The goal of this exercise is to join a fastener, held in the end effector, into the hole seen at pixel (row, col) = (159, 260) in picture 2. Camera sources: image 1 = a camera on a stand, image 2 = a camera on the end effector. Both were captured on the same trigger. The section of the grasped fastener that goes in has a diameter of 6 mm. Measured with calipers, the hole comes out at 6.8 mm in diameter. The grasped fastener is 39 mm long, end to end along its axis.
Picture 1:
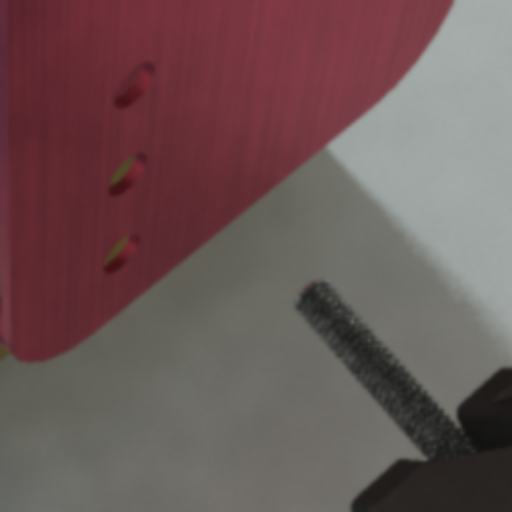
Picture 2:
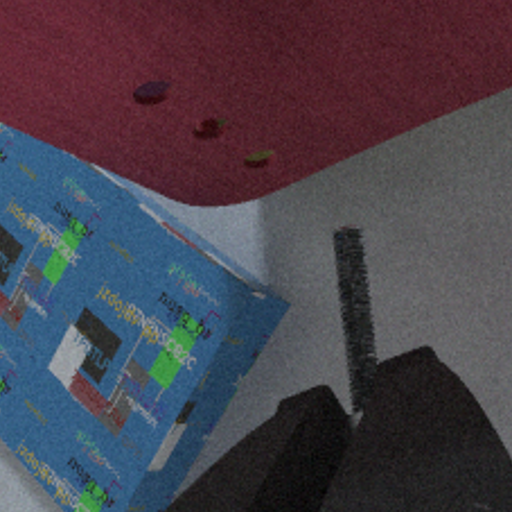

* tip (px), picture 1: [310, 293]
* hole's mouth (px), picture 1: [121, 253]
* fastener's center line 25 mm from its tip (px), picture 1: [429, 427]
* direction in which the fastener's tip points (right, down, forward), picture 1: [-0.55, -0.73, 0.40]
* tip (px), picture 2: [347, 231]
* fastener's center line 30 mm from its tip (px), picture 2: [366, 394]
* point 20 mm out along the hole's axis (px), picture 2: [283, 250]
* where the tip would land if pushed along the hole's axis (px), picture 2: [319, 129]
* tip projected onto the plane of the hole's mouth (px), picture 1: [192, 195]
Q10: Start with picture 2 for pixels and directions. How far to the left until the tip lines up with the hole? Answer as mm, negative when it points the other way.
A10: 12.5
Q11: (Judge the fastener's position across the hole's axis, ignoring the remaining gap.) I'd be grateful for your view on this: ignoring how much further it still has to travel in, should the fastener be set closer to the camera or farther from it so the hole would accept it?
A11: farther
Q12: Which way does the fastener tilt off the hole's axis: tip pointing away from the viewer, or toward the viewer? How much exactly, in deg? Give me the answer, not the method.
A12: toward, 3 degrees
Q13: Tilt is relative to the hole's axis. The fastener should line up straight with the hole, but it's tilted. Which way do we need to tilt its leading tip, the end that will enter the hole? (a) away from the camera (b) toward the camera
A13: a
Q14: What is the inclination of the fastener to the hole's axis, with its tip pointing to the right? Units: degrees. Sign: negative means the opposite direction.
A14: 9
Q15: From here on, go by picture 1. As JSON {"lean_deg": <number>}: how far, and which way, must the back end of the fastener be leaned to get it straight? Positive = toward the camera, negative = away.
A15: {"lean_deg": -5}
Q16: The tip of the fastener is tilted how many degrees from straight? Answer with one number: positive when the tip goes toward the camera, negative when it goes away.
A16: -5°
